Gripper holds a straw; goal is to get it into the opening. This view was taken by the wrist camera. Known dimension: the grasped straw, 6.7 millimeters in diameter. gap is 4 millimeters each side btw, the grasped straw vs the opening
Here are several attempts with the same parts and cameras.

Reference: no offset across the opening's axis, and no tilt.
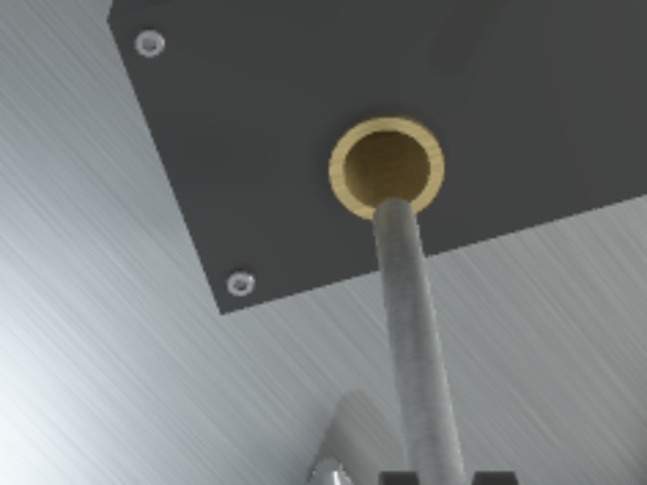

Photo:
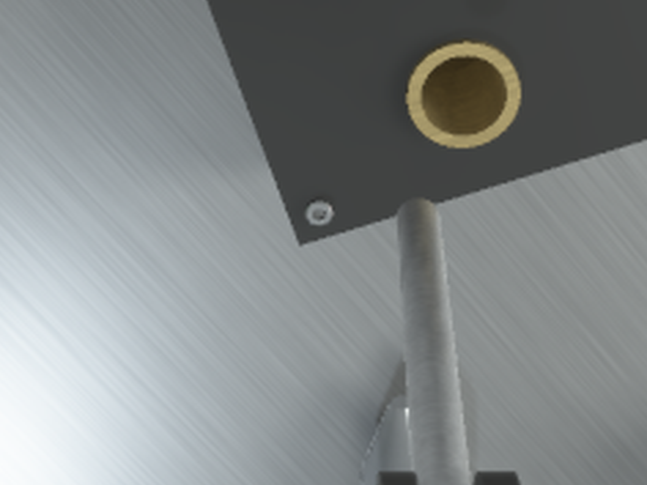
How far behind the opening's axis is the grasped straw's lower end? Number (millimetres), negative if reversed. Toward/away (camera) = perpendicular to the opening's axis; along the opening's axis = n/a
8

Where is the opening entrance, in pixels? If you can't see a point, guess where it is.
(463, 96)

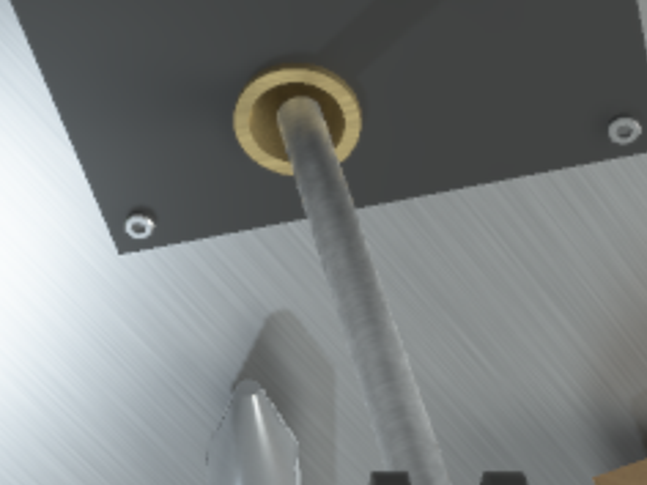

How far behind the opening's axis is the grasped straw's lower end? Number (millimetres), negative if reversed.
-2

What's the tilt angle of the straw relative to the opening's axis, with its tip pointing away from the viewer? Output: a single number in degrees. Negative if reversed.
-4

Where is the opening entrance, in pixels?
(296, 123)

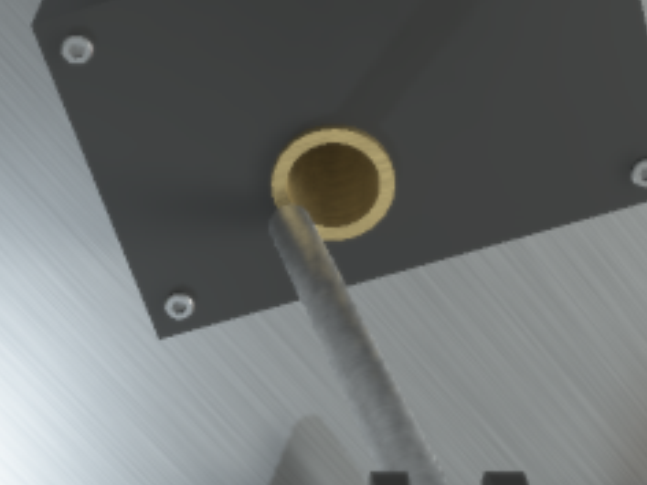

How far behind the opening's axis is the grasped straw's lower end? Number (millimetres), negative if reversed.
5

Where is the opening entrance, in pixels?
(333, 185)

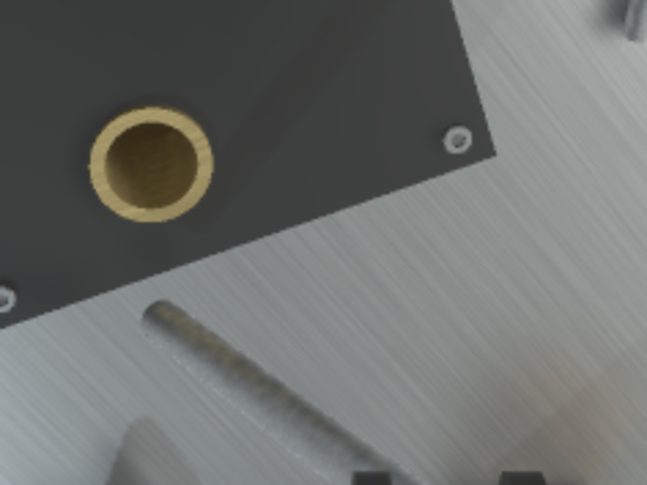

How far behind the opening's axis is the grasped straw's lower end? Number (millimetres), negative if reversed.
22

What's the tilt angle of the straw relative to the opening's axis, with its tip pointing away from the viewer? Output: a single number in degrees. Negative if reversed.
7

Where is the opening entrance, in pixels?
(151, 166)

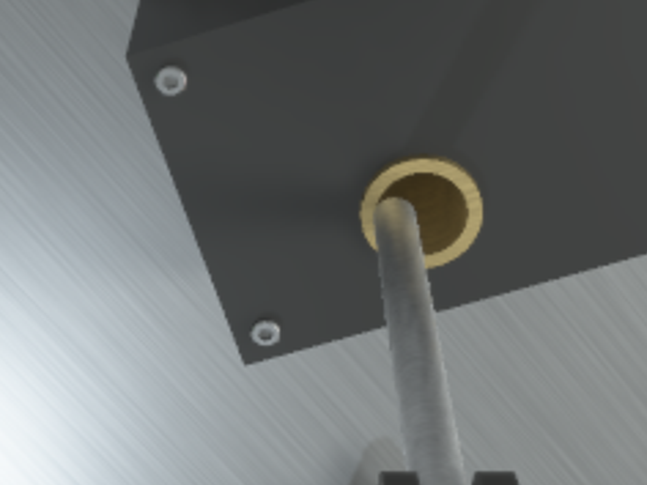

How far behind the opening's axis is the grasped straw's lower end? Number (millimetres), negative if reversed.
-1

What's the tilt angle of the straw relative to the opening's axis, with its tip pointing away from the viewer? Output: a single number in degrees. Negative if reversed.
0

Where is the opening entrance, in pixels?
(421, 214)

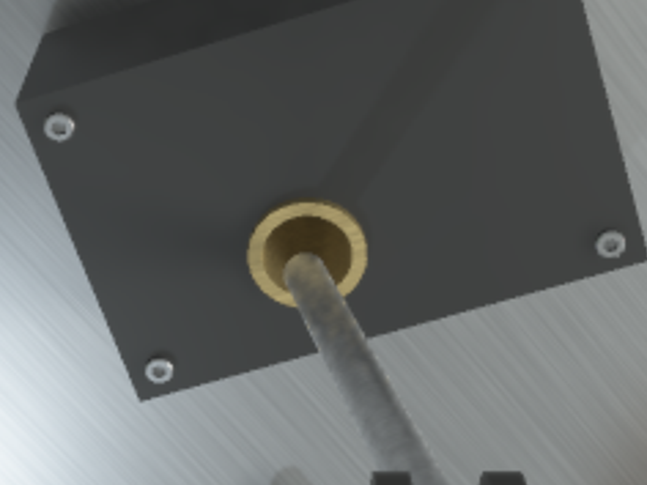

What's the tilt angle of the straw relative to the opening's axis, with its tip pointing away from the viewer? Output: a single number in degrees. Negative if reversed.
7

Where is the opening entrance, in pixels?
(307, 256)

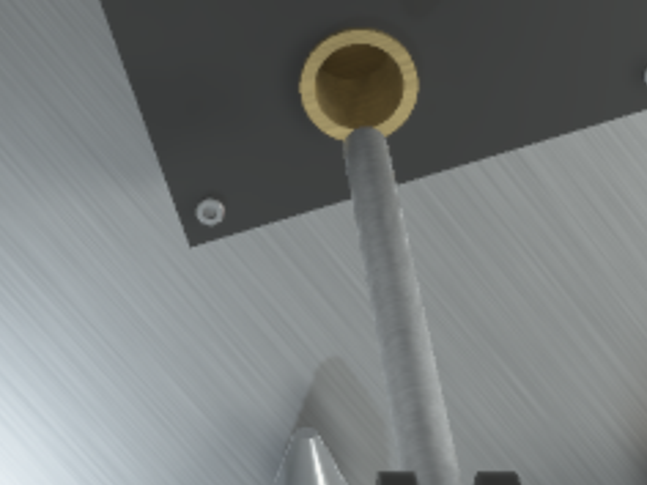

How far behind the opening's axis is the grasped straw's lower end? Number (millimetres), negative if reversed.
4

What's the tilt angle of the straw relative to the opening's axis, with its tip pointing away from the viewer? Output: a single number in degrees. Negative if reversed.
-16

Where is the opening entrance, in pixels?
(359, 87)
